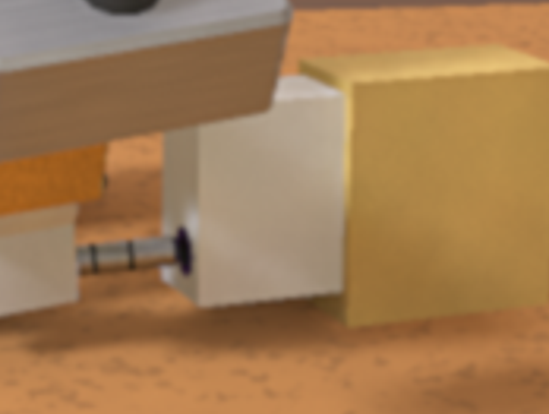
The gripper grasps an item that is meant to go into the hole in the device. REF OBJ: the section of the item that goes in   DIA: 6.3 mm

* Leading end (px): (177, 250)
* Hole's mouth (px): (184, 251)
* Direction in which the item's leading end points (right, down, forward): [0.99, -0.11, 0.04]
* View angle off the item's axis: 88 degrees
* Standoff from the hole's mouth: 2.1 mm
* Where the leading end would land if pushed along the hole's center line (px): (187, 249)
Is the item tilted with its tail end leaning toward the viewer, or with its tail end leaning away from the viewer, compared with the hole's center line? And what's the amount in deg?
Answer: Away, 17 degrees
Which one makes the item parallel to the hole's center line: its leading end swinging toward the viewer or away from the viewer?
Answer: Away
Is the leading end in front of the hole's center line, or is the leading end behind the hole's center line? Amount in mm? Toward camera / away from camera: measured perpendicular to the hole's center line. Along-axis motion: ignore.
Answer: In front, 2.0 mm
